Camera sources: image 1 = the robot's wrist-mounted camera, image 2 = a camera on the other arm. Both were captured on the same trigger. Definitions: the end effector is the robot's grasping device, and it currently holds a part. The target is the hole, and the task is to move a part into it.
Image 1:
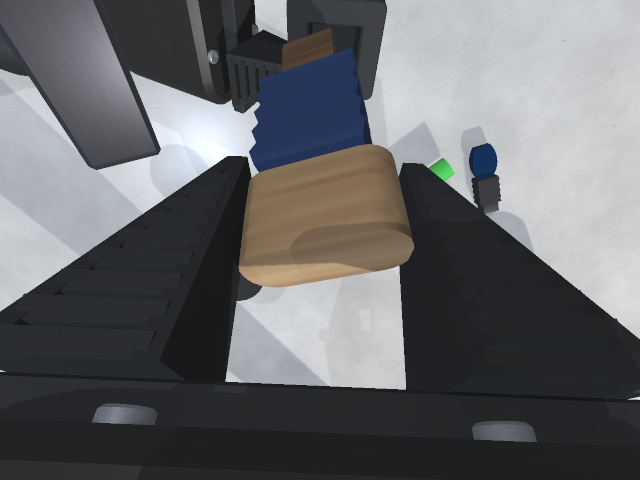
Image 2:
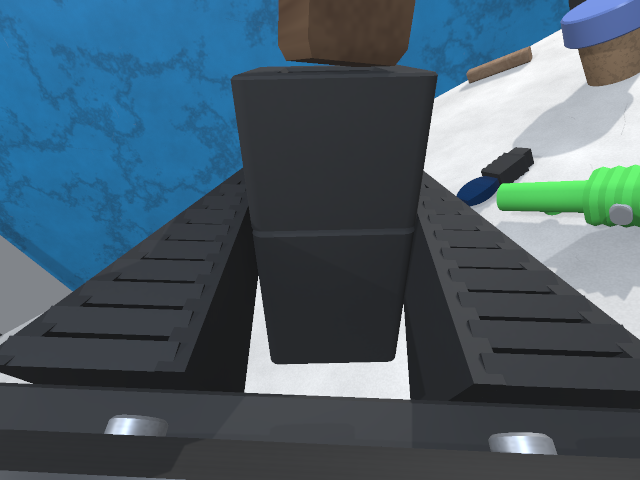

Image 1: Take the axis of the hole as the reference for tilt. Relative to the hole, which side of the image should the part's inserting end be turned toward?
Right

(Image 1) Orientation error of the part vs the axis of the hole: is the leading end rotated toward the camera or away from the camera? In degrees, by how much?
5 deg toward

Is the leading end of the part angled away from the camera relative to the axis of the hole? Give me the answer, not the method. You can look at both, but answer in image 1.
No

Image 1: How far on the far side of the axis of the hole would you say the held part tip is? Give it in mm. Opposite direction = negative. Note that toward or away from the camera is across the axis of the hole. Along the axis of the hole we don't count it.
0.9

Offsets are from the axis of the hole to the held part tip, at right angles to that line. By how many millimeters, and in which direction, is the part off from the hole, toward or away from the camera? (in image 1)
0.9 mm away from the camera

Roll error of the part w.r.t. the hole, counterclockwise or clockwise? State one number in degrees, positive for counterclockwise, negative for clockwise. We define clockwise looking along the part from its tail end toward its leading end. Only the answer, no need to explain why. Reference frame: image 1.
20

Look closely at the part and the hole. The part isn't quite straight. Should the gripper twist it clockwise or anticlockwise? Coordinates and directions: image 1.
clockwise

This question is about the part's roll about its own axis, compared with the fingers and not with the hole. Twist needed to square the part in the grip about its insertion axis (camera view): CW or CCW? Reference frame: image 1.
CW

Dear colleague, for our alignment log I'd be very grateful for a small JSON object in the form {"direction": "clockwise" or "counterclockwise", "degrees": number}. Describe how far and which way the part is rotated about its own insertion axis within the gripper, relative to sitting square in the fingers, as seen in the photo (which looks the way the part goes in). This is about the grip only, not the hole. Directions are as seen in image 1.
{"direction": "counterclockwise", "degrees": 19}
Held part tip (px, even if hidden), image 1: (314,57)
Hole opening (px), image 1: (333,54)
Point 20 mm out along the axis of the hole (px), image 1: (332,85)
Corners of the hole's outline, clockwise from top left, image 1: (309,24), (361,27), (354,80), (308,77)
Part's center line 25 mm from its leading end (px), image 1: (316,106)
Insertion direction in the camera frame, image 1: [0.04, -0.79, 0.62]
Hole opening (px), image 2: (330,68)
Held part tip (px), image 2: (337,63)
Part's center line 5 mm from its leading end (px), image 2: (340,24)
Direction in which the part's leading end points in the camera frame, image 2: [-0.06, 0.90, 0.44]
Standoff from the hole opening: 1.0 mm
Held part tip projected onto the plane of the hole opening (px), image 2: (336,70)
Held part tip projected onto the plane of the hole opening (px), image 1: (314,55)

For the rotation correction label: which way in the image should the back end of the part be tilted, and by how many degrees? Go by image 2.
Left, 4°
